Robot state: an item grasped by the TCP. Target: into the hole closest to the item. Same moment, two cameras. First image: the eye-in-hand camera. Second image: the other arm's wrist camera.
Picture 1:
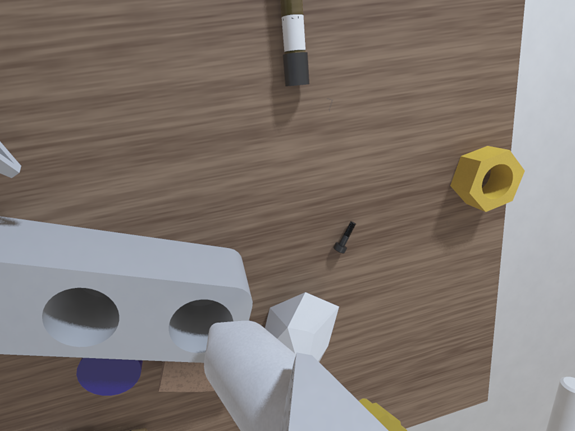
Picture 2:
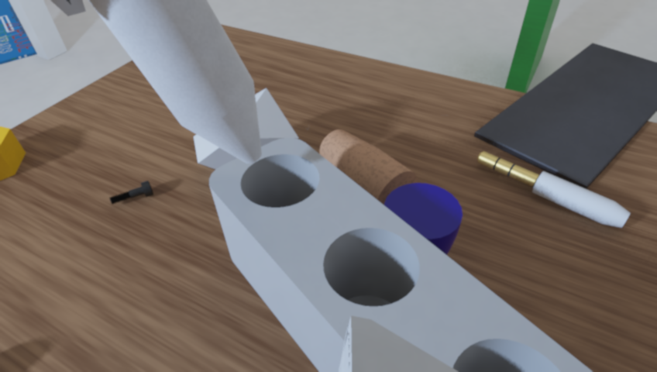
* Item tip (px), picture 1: (216, 330)
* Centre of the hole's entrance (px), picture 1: (201, 326)
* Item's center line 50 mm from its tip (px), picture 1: (273, 394)
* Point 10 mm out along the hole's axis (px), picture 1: (201, 341)
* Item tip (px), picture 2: (253, 157)
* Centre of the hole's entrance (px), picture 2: (280, 179)
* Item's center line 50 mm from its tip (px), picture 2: (165, 23)
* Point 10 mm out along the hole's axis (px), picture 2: (276, 157)
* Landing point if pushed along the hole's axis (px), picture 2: (257, 179)
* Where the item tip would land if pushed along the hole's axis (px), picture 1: (215, 315)

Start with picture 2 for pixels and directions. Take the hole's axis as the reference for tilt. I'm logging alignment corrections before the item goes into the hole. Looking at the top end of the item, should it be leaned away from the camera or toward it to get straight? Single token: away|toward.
toward

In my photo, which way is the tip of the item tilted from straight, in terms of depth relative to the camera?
Toward the camera
